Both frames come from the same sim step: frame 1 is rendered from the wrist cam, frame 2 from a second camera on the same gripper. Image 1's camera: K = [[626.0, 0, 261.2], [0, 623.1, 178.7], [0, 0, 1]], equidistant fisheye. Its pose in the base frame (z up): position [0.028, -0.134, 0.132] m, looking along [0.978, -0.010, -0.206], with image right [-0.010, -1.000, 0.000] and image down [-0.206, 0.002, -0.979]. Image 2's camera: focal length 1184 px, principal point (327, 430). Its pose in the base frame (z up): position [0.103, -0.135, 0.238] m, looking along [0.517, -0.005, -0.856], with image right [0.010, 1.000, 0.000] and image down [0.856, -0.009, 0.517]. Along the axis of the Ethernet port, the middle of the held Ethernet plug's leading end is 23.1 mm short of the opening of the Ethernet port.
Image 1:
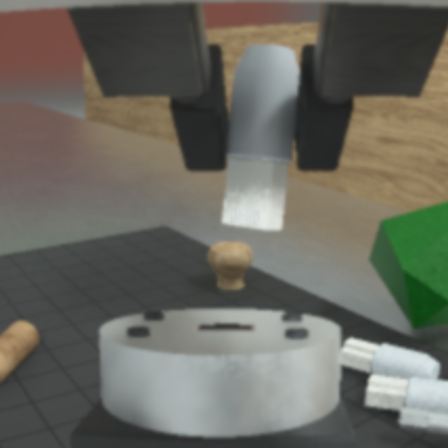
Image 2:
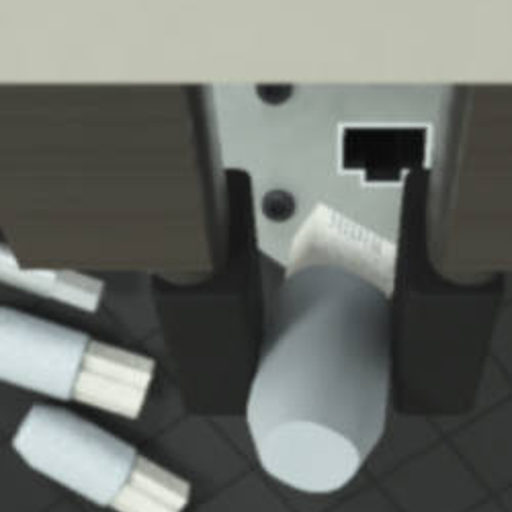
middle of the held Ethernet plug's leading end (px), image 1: (251, 226)
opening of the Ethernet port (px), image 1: (225, 327)
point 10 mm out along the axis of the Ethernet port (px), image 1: (225, 284)
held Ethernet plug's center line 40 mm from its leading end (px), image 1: (270, 50)
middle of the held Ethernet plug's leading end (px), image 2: (344, 241)
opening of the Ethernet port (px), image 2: (384, 148)
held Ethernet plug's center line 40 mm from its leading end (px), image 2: (309, 455)
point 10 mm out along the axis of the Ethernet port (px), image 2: (386, 188)
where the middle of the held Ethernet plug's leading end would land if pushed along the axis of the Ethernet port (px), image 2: (343, 144)
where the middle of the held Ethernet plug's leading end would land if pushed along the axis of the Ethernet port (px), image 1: (251, 328)

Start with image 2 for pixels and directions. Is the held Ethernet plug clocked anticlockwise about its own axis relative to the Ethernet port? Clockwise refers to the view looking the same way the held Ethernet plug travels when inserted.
no

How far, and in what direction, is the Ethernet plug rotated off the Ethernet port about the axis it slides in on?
31 degrees clockwise

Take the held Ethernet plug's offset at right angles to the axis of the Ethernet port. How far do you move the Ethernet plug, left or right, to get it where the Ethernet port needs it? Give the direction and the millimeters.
6 mm right

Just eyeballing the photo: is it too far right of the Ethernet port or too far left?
It's too far left.

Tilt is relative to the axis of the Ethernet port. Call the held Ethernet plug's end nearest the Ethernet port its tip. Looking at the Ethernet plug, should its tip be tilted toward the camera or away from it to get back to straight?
toward

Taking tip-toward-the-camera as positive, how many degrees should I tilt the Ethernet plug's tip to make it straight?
3 degrees

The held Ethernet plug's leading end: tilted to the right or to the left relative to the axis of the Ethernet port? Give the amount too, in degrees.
right, 6 deg

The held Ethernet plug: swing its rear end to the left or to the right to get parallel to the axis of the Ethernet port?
right

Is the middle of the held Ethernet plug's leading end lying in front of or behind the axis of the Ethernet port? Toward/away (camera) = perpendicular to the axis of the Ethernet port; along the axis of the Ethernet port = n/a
in front
